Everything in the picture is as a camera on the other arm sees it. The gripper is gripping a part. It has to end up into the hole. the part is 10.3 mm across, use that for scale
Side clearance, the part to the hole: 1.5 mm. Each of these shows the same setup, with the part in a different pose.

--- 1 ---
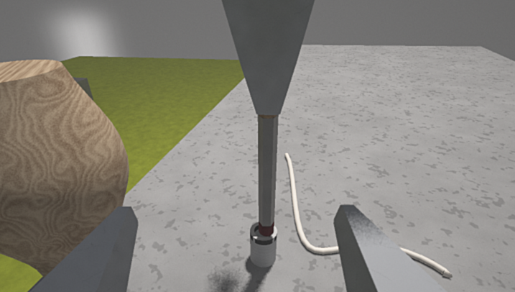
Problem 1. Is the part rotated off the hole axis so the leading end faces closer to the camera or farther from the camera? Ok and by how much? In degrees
Farther, 6°
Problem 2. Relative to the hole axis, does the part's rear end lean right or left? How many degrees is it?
0°
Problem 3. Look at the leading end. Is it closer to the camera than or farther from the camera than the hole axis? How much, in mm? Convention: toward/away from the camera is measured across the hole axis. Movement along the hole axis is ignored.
Closer, 5.0 mm
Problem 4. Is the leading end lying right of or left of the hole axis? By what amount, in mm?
Right, 1.9 mm
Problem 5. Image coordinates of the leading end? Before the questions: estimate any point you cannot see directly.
(266,231)
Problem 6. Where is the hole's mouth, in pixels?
(263,230)

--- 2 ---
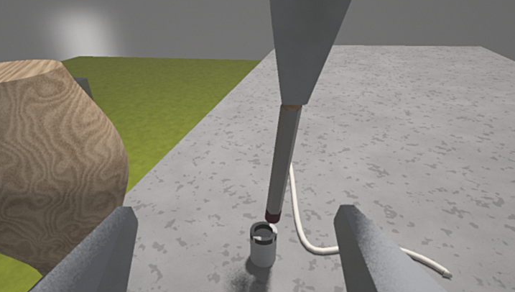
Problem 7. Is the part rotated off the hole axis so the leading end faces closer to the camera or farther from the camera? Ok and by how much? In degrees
Farther, 12°
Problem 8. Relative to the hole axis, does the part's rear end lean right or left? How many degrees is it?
Right, 4°
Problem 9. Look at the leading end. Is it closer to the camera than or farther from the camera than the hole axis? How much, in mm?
Closer, 0.1 mm
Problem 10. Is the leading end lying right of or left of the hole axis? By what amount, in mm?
Right, 5.7 mm
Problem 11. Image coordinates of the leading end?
(272,218)
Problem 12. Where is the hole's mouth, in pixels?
(263,230)

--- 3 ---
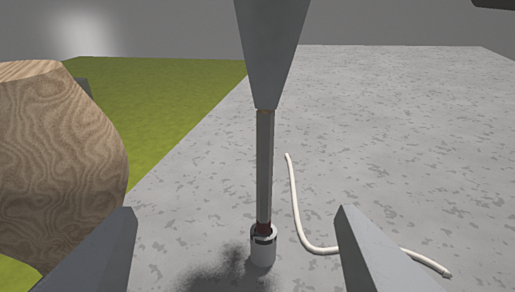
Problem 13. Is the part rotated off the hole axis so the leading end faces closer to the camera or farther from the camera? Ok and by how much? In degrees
0°
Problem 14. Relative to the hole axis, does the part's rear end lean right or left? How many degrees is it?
0°
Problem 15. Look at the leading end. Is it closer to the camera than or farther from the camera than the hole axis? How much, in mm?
Farther, 0.3 mm
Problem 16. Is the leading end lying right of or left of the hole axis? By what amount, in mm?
Left, 0.1 mm
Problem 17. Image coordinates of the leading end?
(263,230)
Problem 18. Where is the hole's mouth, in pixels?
(263,230)

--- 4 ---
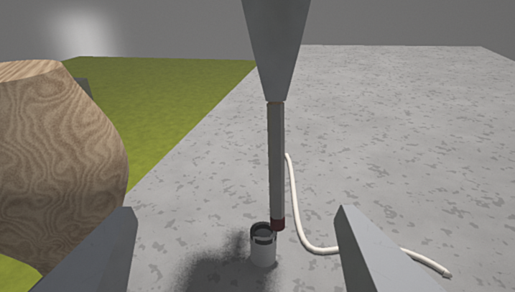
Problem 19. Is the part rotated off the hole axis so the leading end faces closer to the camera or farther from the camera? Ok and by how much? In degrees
Closer, 7°
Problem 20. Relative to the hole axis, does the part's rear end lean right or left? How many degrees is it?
Left, 3°
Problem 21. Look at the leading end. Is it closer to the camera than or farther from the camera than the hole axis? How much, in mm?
Farther, 2.5 mm
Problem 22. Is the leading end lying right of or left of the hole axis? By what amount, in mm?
Right, 9.6 mm
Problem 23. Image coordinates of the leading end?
(277,228)
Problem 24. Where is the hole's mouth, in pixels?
(263,230)

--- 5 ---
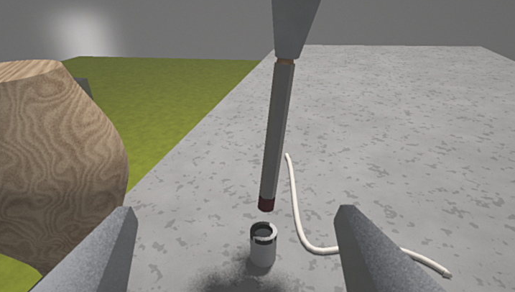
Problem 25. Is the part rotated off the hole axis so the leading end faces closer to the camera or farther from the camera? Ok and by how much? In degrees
Closer, 4°
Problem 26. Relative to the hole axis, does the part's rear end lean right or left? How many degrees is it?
Right, 5°
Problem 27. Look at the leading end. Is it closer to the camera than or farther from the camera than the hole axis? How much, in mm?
Closer, 7.4 mm
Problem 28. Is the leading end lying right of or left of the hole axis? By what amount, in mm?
Right, 1.0 mm
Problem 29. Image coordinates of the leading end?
(265,208)
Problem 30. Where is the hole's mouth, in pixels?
(263,230)

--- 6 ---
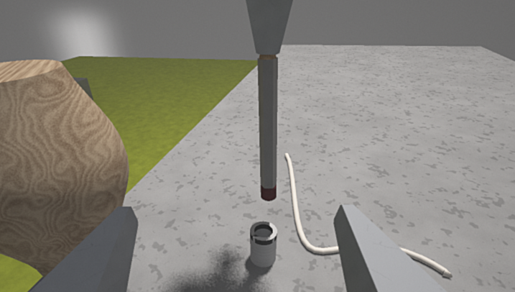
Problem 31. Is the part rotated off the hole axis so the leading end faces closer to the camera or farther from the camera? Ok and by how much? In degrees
0°
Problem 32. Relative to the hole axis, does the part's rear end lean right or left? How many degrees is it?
Left, 2°
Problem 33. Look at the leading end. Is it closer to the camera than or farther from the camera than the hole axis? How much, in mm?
Farther, 2.7 mm
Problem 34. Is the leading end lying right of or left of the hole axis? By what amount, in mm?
Right, 2.8 mm
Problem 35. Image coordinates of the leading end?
(268,197)
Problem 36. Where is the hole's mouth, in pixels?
(263,230)

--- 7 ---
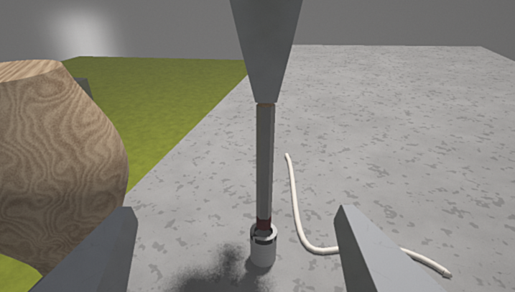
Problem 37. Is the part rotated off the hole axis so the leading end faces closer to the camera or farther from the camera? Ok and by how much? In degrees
0°
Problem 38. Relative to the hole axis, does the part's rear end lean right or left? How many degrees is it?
0°
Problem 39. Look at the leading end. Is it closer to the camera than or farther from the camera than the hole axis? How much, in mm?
0.0 mm
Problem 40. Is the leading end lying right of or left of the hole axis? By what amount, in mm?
0.0 mm
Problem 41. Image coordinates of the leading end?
(263,226)
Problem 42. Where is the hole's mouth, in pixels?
(263,230)

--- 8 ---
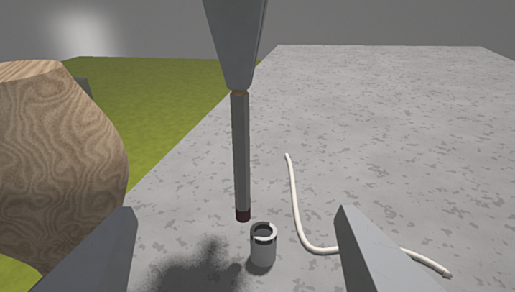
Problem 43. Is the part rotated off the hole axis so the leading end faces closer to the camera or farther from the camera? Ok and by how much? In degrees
0°
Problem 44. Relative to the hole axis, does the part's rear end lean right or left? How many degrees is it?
0°
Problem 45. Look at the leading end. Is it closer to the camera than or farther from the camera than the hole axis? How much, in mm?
Farther, 0.7 mm
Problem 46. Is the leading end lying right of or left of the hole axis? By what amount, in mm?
Left, 14.0 mm
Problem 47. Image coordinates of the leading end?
(243,218)
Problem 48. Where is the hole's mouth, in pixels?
(263,230)
